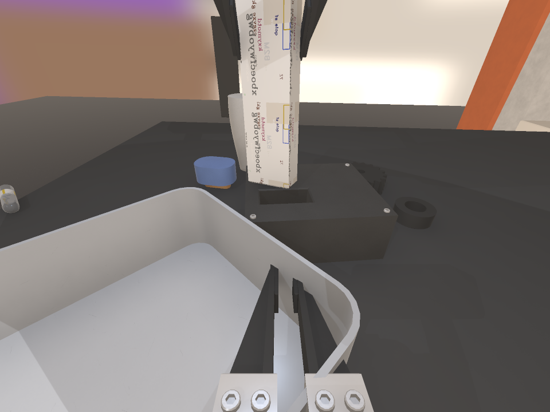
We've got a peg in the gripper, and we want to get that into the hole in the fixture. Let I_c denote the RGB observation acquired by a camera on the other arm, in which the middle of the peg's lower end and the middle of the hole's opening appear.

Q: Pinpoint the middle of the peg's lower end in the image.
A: [272, 182]
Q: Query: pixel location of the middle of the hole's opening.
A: [285, 195]
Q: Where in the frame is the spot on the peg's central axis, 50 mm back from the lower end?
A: [271, 115]
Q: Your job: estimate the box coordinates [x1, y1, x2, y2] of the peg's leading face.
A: [250, 176, 294, 188]
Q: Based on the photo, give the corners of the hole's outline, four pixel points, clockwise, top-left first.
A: [259, 189], [307, 188], [313, 201], [260, 203]
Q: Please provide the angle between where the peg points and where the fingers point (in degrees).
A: 53°
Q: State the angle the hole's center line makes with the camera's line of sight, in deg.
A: 59°
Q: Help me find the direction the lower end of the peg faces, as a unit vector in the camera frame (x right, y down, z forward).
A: [0.01, 0.89, 0.46]
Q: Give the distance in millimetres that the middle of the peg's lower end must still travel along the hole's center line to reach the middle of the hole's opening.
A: 5 mm
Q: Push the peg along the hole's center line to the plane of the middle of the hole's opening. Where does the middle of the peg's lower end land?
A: [272, 188]
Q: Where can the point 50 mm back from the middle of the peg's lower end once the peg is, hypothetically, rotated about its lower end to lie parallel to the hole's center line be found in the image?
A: [273, 116]
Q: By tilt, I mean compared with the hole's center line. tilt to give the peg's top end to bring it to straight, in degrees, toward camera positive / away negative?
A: +5°
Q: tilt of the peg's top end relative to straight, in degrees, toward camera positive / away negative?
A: -5°
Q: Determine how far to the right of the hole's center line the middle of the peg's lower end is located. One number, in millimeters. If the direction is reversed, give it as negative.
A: -10
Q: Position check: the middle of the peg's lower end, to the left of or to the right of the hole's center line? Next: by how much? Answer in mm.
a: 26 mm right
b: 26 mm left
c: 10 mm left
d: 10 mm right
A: c
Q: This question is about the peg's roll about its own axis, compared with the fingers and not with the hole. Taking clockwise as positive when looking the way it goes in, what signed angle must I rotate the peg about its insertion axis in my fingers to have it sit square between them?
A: -29°
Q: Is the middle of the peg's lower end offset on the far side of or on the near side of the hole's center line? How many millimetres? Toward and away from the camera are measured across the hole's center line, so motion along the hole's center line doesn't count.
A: Far side, 11 mm
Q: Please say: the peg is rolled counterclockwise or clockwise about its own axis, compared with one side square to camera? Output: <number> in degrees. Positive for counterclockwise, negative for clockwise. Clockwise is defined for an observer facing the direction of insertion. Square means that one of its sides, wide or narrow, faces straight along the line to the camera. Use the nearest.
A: -28
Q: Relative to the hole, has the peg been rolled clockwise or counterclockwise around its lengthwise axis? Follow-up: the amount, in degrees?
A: Clockwise, 32°
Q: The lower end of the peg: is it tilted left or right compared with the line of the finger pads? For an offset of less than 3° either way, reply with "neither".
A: neither
